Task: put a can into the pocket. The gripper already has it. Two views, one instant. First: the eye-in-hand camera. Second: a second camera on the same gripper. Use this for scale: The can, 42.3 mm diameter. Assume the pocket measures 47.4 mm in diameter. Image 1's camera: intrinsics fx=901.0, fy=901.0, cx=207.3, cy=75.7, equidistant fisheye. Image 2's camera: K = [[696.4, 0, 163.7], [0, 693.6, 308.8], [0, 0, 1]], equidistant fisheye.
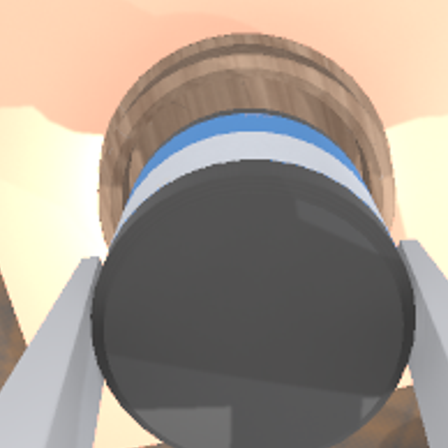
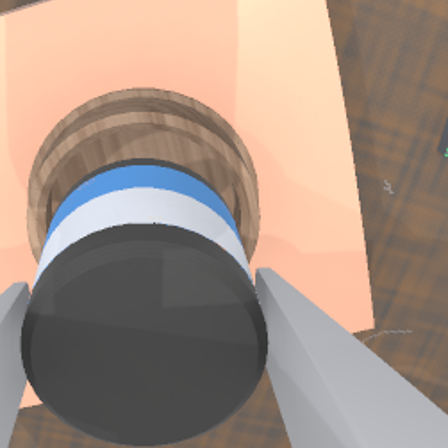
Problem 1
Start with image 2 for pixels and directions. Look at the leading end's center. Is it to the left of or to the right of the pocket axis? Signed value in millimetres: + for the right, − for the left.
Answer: -0.2
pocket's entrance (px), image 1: (247, 204)
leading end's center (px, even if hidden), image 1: (248, 224)
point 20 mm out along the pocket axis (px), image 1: (248, 239)
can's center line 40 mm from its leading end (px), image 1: (253, 318)
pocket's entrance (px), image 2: (143, 226)
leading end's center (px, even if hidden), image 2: (142, 244)
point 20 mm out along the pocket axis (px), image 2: (143, 263)
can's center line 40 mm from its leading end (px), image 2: (144, 341)
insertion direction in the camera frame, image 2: [-0.03, -0.51, 0.86]
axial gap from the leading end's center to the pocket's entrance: 11.0 mm
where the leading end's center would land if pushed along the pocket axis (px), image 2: (142, 225)
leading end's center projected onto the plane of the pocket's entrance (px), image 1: (247, 205)
